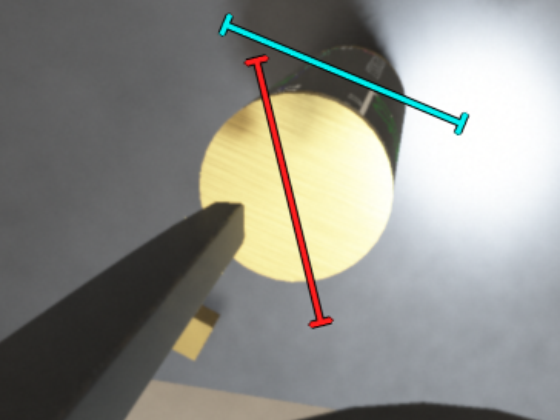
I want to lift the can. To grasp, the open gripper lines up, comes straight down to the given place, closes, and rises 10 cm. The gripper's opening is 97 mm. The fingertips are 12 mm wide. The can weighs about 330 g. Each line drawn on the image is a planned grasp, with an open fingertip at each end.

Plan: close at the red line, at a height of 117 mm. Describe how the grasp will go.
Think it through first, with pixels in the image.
Open fingertips: (256, 60) and (320, 322)
Way in: clear.
The fingers overlap it by 5 mm from their tips.
Width at the pads: 65 mm
Once gripped, the pads press on it head-on.
Weight: about 330 g
Center of mass: (328, 136), 5 mm horizontally from the middle of where it's gripped
The pads can hold that.
Answer: It's held firmly, and lifts cleanly.
